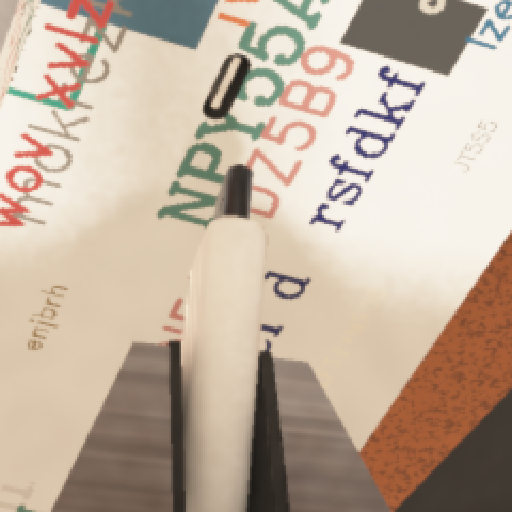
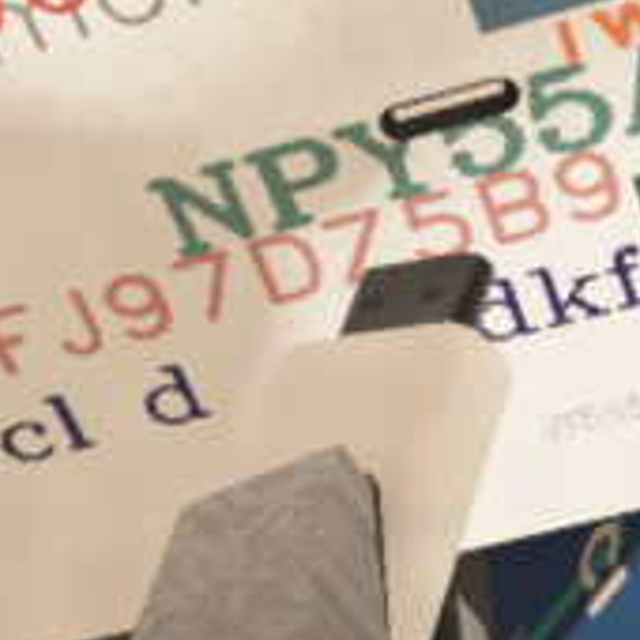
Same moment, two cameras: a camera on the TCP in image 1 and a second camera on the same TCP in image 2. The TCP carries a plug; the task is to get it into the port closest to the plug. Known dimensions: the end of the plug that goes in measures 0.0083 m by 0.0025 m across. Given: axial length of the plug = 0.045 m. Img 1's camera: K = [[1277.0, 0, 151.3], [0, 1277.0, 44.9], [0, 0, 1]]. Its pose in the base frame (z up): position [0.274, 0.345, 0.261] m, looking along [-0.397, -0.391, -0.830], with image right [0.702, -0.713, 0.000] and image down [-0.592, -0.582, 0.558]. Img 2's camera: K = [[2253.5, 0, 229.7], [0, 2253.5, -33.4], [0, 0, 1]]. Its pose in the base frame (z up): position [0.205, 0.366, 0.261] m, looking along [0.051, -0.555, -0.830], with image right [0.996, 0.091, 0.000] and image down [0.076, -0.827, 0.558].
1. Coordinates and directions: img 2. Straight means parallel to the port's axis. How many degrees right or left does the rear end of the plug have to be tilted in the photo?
20° right.
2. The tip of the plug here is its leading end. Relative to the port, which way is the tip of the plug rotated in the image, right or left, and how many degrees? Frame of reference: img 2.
Right, 20 degrees
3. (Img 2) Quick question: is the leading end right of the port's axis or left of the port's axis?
left
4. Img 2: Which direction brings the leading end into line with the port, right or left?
right
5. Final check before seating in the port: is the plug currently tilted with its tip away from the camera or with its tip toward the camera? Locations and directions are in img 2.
It is tilted with its tip 4° toward the camera.
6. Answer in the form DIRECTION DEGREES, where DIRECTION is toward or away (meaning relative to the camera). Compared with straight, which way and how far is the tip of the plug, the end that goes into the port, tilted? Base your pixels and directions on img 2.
toward 4
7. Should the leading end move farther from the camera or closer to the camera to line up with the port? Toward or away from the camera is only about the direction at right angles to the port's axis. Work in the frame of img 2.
closer
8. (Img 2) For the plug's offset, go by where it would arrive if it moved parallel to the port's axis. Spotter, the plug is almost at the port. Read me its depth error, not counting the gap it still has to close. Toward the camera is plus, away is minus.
-2 mm
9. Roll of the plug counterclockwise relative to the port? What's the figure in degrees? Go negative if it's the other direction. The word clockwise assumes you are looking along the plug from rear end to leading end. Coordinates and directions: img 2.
10
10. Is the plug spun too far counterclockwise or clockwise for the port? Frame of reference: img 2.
Counterclockwise
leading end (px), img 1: [234, 185]
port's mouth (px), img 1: [226, 87]
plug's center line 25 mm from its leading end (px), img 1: [209, 442]
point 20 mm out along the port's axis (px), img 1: [237, 219]
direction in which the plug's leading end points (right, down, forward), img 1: [0.12, -0.79, 0.60]
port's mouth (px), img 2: [449, 109]
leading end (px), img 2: [429, 272]
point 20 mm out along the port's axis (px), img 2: [480, 345]
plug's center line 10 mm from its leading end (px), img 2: [377, 409]
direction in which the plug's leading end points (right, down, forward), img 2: [0.33, -0.61, 0.72]
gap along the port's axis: 12 mm
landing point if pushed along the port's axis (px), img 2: [414, 136]
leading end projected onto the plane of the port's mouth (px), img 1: [228, 109]
